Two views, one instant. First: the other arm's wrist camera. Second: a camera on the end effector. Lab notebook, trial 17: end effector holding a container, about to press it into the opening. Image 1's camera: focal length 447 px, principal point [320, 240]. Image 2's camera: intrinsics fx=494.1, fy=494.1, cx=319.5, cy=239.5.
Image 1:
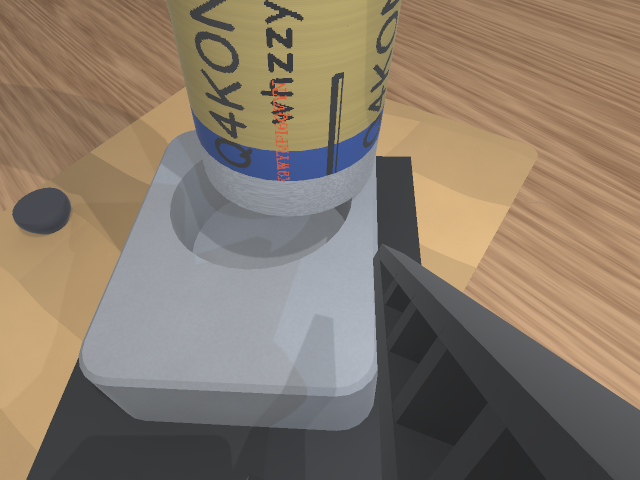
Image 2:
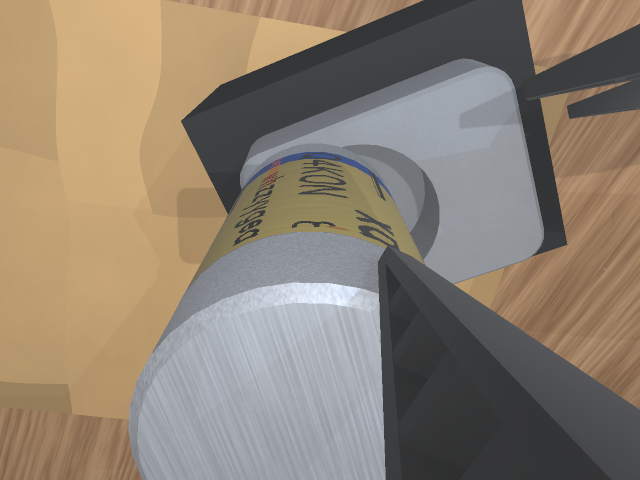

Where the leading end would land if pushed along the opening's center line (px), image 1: [291, 165]

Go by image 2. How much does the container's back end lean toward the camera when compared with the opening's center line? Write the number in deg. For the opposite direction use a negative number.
4

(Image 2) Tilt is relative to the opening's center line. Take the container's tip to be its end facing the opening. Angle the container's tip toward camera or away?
toward
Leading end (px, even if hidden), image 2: [315, 220]
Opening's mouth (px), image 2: [360, 222]
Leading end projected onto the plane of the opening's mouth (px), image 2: [315, 217]
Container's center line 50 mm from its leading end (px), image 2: [313, 283]
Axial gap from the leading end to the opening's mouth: 3.3 mm
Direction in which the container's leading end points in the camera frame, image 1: [-0.03, 0.62, 0.78]

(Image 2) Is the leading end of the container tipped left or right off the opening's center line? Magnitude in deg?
Right, 1 degree

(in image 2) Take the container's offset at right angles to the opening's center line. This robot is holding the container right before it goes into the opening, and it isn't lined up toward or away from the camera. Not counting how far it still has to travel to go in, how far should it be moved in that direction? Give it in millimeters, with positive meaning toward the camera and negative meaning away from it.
-4.5 mm

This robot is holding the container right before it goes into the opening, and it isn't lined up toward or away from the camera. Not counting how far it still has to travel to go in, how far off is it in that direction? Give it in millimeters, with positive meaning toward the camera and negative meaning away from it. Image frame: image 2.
+4.5 mm
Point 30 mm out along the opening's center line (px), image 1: [244, 115]
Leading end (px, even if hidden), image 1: [290, 157]
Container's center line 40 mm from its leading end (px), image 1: [286, 40]
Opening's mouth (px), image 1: [261, 195]
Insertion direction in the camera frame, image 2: [-0.02, -0.43, 0.90]
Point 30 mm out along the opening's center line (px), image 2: [369, 261]

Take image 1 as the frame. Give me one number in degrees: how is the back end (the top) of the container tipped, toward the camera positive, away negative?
+2°

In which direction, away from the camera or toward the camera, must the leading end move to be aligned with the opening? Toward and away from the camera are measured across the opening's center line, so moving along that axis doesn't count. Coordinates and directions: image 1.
Toward

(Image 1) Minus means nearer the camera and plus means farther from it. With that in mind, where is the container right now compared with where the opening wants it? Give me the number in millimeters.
+12.0 mm
